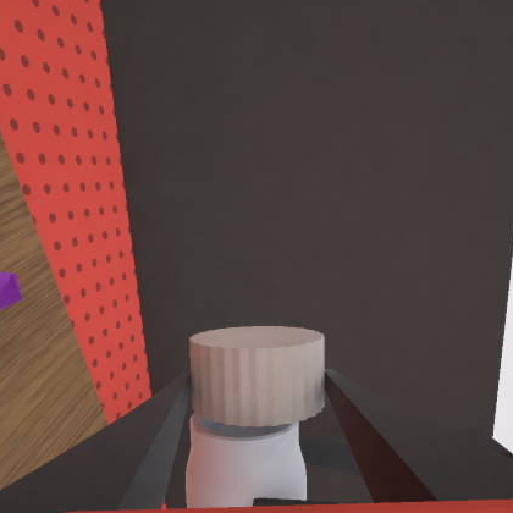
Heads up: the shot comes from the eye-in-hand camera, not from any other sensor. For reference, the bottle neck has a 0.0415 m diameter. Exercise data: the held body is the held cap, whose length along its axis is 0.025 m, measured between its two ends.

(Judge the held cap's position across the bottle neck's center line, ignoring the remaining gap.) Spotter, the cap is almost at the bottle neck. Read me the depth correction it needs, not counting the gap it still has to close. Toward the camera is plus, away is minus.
-4.8 mm
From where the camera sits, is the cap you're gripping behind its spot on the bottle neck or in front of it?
In front
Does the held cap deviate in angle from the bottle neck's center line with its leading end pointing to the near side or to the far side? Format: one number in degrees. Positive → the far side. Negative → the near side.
-2.5
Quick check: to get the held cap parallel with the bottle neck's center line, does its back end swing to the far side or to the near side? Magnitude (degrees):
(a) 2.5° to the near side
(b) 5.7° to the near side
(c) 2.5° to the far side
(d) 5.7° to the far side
a
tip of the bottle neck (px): [244, 415]
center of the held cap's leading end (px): [258, 402]
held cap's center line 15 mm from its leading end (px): [257, 363]
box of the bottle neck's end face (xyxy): [192, 397, 296, 437]
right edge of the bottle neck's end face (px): [295, 414]
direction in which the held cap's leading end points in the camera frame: [0.03, 0.99, 0.11]
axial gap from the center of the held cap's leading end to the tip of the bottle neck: 6.6 mm
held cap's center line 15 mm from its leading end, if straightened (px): [257, 363]
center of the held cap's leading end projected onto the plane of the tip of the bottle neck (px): [258, 419]
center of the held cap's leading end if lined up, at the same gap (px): [243, 398]
